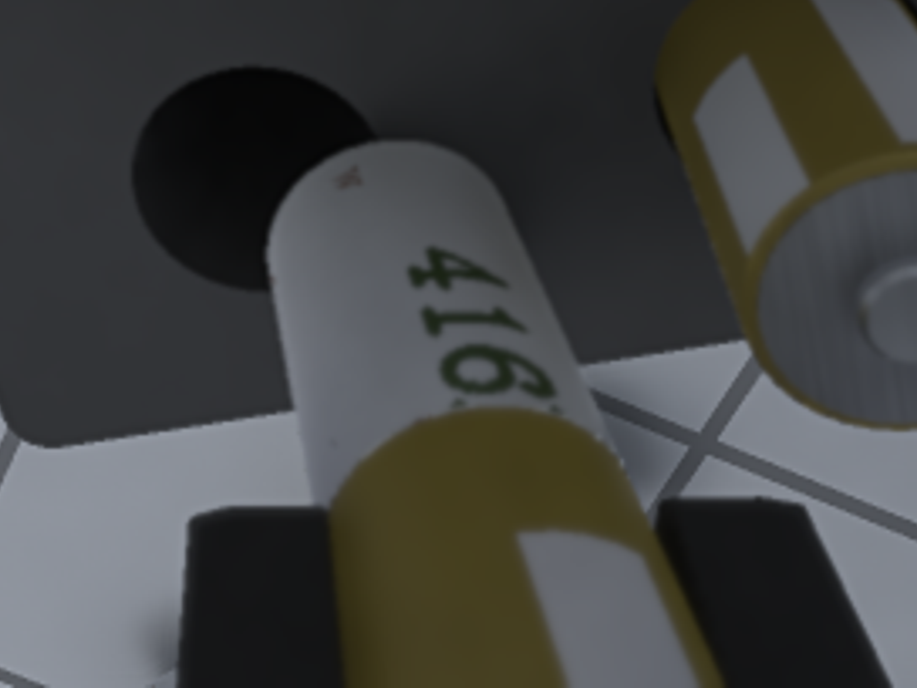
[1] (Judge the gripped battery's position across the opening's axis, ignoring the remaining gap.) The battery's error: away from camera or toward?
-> Away from the camera.

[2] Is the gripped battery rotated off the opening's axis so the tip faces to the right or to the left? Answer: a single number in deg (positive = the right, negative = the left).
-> -10

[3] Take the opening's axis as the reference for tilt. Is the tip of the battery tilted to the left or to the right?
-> The tip is tilted to the left.

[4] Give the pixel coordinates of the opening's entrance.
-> (258, 182)

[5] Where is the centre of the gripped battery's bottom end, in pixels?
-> (388, 244)

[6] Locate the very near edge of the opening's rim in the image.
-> (264, 66)

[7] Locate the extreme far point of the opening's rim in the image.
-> (253, 291)

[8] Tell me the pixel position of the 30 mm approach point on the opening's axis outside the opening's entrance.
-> (205, 557)

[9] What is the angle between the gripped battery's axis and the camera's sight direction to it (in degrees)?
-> 35°

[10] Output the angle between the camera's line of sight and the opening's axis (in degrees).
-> 31°

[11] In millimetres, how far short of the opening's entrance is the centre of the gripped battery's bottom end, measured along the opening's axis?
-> 1.2 mm

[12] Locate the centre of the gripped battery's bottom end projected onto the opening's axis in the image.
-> (257, 192)

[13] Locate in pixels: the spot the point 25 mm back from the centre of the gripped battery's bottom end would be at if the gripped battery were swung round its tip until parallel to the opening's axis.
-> (390, 561)

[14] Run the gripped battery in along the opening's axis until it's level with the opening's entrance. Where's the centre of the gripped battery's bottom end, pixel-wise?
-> (388, 233)
